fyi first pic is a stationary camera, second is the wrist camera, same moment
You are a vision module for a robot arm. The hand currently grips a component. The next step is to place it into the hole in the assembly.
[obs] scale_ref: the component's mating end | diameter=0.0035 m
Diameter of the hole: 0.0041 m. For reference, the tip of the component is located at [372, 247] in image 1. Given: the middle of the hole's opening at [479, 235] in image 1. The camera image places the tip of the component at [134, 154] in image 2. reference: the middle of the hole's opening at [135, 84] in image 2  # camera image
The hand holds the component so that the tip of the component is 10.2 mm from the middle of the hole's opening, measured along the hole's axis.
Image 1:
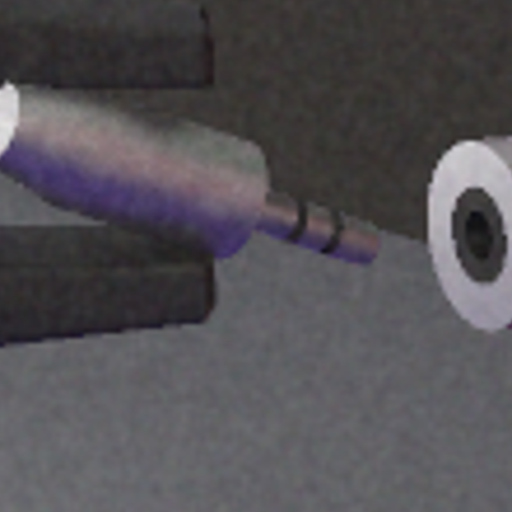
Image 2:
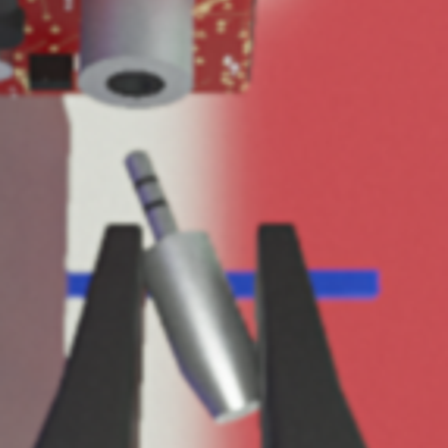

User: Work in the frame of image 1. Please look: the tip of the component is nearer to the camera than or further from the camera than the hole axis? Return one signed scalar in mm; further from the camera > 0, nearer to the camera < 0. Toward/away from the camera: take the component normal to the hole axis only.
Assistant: 0.1
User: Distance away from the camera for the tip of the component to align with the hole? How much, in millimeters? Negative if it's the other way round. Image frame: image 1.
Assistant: -0.1
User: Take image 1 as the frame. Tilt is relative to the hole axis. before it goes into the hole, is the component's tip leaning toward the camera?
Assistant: no
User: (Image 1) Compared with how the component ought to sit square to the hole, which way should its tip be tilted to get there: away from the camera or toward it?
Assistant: Toward it
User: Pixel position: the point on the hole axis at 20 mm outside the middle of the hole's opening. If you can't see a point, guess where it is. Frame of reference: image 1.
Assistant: [268, 260]
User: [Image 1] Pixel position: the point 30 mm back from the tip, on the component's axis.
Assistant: [64, 144]
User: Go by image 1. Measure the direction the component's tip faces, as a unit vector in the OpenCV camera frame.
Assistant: [0.88, 0.32, 0.36]
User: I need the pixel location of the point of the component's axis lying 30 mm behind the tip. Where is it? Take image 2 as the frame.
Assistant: [219, 364]
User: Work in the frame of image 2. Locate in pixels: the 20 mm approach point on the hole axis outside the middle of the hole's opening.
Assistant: [132, 225]
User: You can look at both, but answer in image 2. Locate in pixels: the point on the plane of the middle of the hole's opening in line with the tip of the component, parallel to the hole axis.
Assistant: [135, 83]
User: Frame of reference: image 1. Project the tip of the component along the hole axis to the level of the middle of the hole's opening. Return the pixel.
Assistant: [478, 235]
